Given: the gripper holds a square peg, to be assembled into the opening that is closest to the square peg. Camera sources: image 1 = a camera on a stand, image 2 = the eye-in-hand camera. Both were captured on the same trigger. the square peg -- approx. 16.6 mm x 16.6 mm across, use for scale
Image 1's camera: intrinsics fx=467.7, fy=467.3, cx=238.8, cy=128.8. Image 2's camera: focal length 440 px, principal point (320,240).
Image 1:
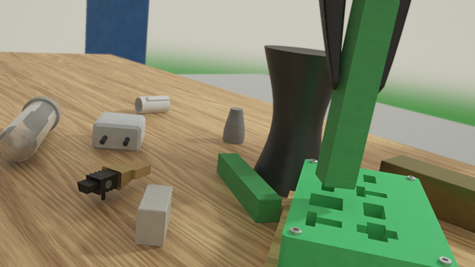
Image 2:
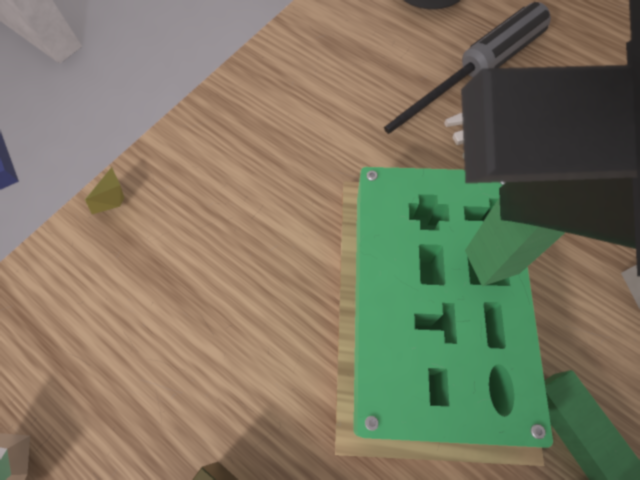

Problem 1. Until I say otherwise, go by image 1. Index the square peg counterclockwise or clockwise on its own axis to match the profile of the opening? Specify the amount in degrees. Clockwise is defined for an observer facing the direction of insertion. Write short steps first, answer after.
Across its tip, its midline runs from (320,180) to (347,183)
Matched to the opening, that would run from (319,179) to (348,185)
So it's rolled about 20° counterclockwise
Answer: Clockwise, 20 degrees
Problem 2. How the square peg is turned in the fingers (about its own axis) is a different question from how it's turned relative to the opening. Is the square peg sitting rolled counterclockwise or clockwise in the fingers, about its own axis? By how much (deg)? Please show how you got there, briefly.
Across its tip, its midline runs from (320,180) to (347,183)
Square in the fingers, that would run from (319,179) to (348,185)
So it's rolled about 14° counterclockwise
Answer: Counterclockwise, 14 degrees
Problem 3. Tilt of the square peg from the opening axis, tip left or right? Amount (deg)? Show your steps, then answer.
Tip at (334,182)
50 mm back along its center line: (355,89)
If it were straight, that would be at (350,89)
The difference has a component of 5.0 px right
At about 2.05 px/mm, that's 5.0 / 2.05 = 2.4 mm
Its top leans asin(2.4 / 50) = 3° that way, so its tip points left
Answer: Left, 3 degrees
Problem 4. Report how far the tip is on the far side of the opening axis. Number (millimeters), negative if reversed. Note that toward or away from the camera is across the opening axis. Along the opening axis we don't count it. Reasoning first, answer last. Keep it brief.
Image 1: tip at (334,182), opening at (326,201)
Image 2: tip at (491,262), opening at (488,266)
Let g be the gap along the axis, d the offset away from image 1's camera, and s the offset to the right in image 1
s ≈ 2.3 mm
In image 1 it looks 10.6 mm out along the axis: 0.93 g + 0.36 d = 10.6
In image 2 it looks 2.1 mm out along the axis: 0.46 g - 0.64 d - 0.61 s = 2.1
Solving: g = 10.6 mm, d = 2.1 mm
Answer: 2.1
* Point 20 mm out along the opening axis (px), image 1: (332,165)
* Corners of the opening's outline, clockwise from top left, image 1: (311,192), (343,198), (342,211), (308,204)
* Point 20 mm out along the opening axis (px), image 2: (504,249)
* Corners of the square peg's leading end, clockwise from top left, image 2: (466,251), (499,240), (517,273), (482,284)
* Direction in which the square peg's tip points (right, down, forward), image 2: [0.06, 0.39, 0.92]
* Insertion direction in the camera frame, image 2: [0.02, 0.39, 0.92]
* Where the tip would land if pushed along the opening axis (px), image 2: (483,270)
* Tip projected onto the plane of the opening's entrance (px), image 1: (331,201)
